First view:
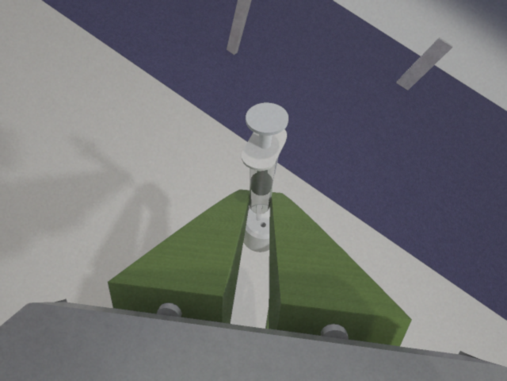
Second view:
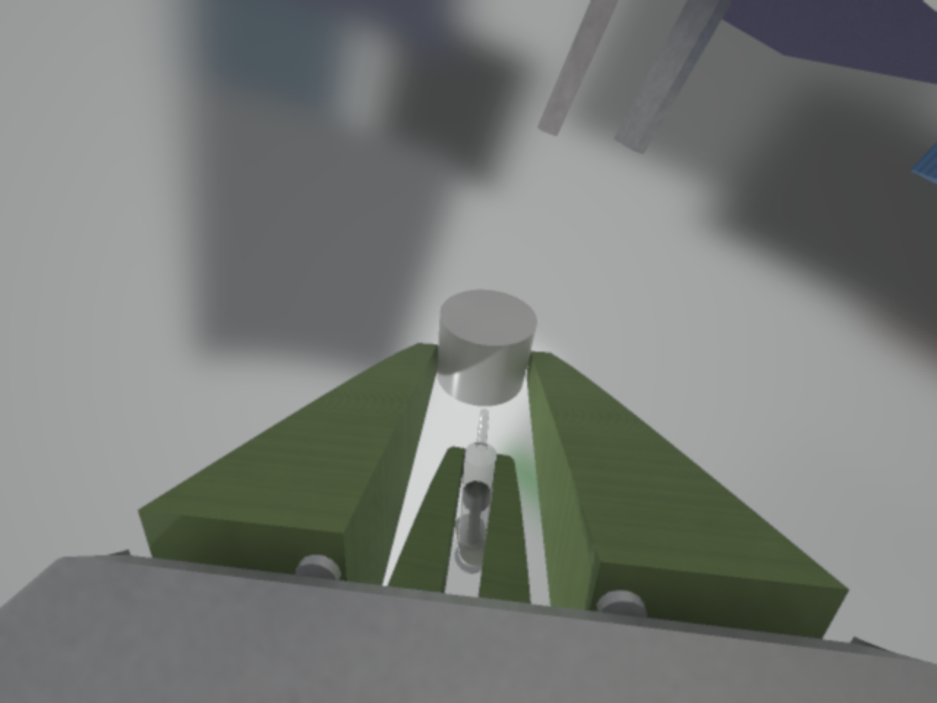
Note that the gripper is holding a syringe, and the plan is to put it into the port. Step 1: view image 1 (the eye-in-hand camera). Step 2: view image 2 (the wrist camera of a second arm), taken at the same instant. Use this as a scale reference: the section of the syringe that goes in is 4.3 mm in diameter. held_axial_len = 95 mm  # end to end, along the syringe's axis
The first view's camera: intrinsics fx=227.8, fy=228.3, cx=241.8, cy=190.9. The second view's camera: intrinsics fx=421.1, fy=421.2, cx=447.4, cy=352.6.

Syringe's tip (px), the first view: (258, 218)
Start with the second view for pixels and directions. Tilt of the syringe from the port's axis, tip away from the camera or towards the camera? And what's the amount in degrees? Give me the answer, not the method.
6° away
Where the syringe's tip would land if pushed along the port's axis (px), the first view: (257, 225)
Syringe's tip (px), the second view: (484, 411)
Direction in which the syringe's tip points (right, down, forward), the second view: [0.03, -0.84, -0.54]
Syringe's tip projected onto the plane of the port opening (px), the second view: (487, 392)
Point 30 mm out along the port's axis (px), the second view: (468, 441)
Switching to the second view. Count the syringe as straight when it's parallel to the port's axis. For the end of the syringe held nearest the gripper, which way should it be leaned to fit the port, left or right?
left
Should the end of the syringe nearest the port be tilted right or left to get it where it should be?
right
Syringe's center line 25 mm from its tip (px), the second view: (480, 458)
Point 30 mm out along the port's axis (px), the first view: (268, 203)
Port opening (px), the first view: (263, 224)
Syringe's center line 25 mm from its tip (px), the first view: (259, 202)
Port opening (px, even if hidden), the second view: (475, 388)
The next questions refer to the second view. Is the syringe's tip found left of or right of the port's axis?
Right
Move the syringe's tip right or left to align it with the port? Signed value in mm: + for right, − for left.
-5
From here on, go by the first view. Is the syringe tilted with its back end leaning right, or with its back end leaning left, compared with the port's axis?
Left
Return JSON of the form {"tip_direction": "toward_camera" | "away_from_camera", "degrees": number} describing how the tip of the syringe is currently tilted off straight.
{"tip_direction": "away_from_camera", "degrees": 7}
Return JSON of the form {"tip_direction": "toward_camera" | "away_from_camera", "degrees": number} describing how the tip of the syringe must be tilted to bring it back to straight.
{"tip_direction": "toward_camera", "degrees": 7}
